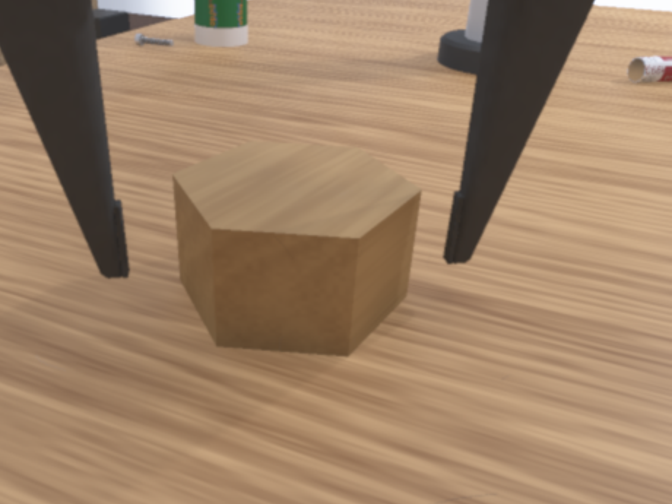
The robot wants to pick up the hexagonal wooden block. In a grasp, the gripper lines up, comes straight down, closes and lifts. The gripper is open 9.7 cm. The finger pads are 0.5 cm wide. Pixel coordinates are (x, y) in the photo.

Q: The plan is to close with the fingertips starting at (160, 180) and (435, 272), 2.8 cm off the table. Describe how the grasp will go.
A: It's held firmly, and lifts cleanly.
